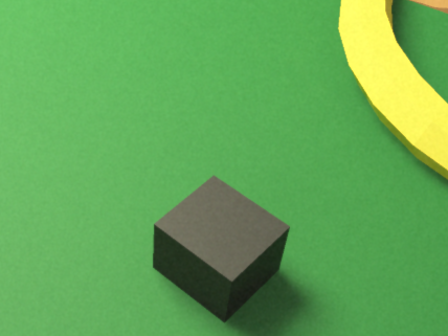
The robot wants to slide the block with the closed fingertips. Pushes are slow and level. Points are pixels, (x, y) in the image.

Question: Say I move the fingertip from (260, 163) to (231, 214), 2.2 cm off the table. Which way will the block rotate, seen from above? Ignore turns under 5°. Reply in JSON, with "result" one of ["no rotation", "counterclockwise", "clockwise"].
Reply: {"result": "no rotation"}
